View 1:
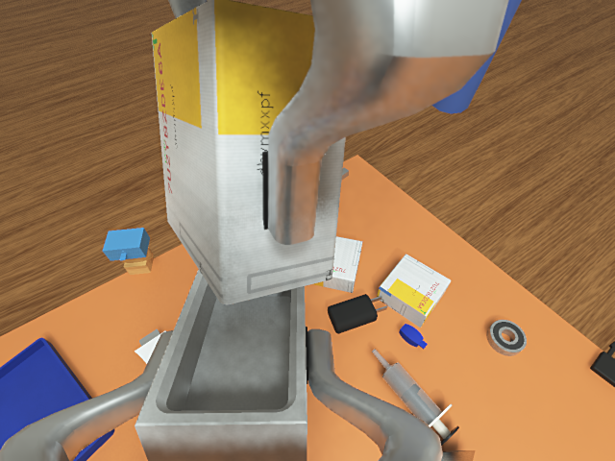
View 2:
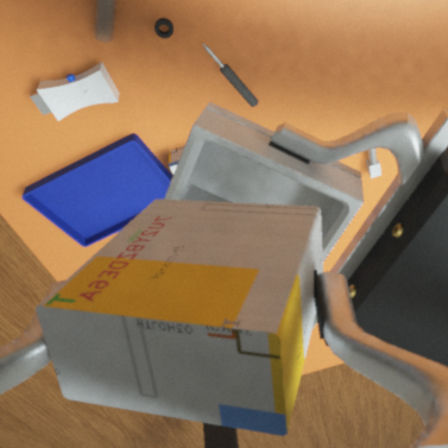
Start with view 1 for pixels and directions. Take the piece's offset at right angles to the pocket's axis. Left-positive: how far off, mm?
-1.3 mm

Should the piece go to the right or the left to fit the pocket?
It should go to the left.

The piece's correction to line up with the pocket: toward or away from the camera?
Toward

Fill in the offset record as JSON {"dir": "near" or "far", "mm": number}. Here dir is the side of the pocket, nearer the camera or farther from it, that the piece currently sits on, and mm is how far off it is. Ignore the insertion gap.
{"dir": "far", "mm": 3.6}

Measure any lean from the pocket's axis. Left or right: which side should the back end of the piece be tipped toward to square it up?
Left

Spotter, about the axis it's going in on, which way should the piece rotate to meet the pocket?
Clockwise

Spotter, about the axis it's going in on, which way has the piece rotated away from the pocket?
Counterclockwise

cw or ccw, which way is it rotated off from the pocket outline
ccw

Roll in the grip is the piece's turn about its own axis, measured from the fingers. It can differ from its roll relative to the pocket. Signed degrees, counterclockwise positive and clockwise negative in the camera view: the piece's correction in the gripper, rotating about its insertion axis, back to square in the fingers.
-4°

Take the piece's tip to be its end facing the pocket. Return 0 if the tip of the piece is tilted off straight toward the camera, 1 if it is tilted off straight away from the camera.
0

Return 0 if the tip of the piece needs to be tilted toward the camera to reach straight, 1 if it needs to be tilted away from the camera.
1
